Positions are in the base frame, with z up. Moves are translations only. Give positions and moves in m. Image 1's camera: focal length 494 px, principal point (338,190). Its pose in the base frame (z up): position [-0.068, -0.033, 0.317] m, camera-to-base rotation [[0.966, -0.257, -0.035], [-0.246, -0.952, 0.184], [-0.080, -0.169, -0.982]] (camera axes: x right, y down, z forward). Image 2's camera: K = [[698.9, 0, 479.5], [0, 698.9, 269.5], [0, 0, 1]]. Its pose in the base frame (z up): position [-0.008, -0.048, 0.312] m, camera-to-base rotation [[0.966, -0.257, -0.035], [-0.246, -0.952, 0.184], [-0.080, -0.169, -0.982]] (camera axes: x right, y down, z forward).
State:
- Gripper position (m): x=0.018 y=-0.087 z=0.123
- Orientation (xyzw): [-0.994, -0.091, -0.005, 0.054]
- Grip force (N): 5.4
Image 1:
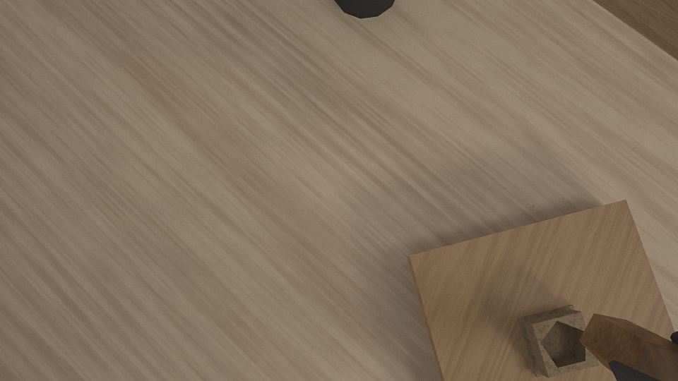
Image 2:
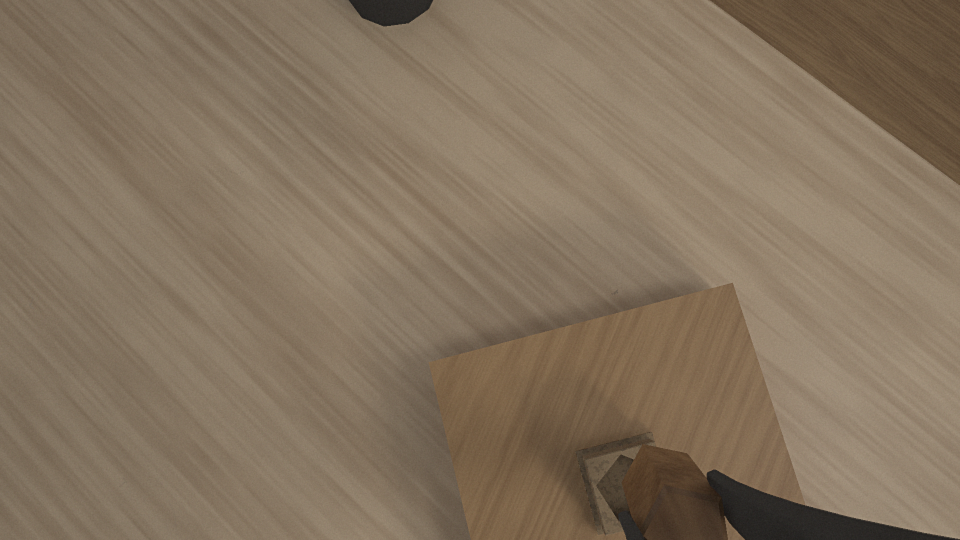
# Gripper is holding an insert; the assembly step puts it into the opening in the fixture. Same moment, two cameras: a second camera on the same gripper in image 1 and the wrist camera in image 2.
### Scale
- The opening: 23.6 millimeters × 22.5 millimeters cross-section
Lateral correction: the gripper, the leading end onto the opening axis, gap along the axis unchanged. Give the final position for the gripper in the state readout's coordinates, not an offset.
x=0.012 y=-0.094 z=0.123
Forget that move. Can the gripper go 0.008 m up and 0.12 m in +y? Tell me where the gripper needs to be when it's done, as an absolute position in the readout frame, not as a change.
x=0.018 y=0.033 z=0.131
